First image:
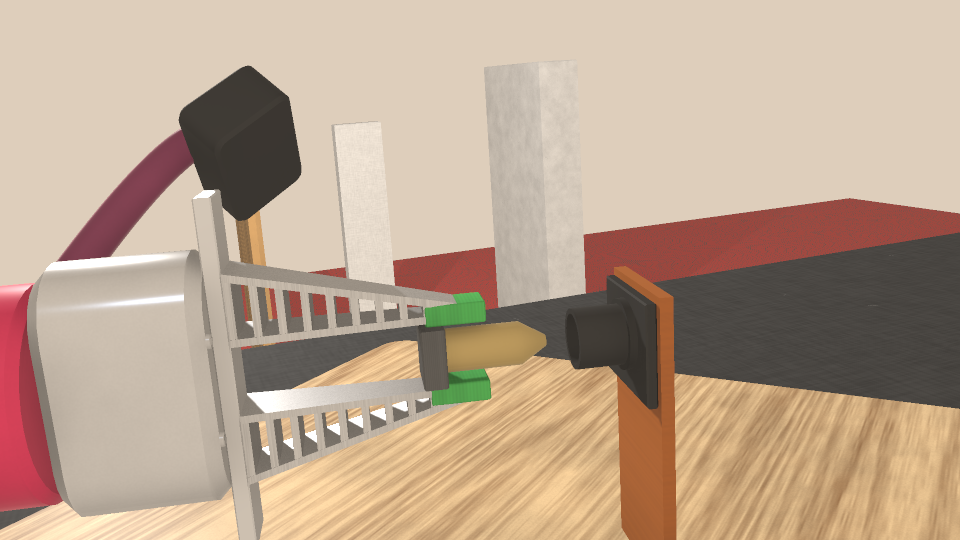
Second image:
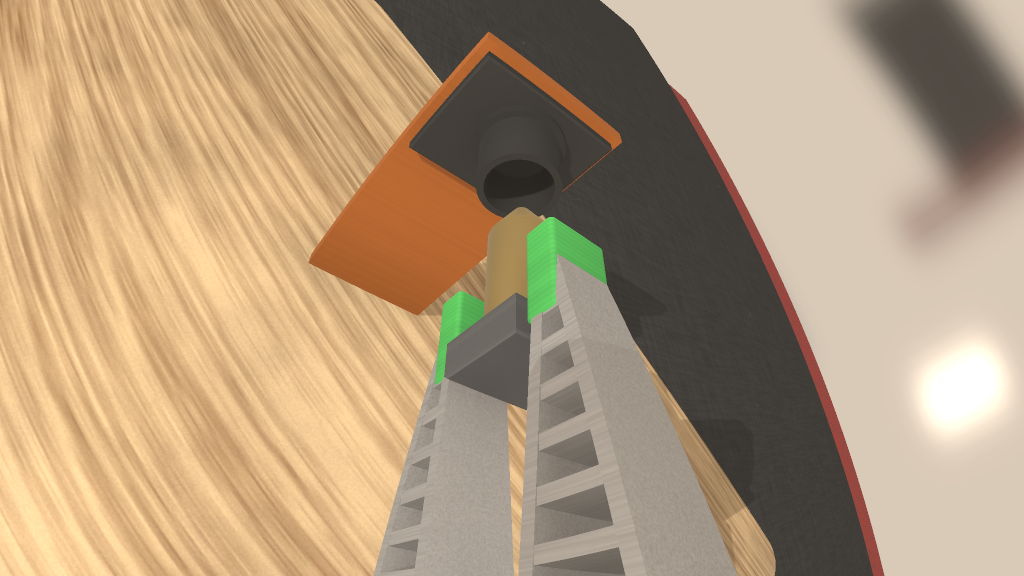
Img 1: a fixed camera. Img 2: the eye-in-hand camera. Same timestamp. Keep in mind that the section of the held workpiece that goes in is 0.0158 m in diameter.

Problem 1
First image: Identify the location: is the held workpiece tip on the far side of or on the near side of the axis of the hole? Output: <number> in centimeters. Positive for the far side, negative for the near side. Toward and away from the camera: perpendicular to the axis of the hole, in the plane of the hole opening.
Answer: -0.03
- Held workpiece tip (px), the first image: x=545, y=340
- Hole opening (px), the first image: x=572, y=338
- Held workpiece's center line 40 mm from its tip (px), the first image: x=436, y=351
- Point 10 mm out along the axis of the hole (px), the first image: x=545, y=341
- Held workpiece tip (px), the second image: x=521, y=213
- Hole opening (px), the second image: x=519, y=188
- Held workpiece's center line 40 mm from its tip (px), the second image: x=522, y=350
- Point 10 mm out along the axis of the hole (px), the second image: x=519, y=214
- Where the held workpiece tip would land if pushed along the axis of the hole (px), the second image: x=521, y=187
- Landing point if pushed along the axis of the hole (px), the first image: x=572, y=337
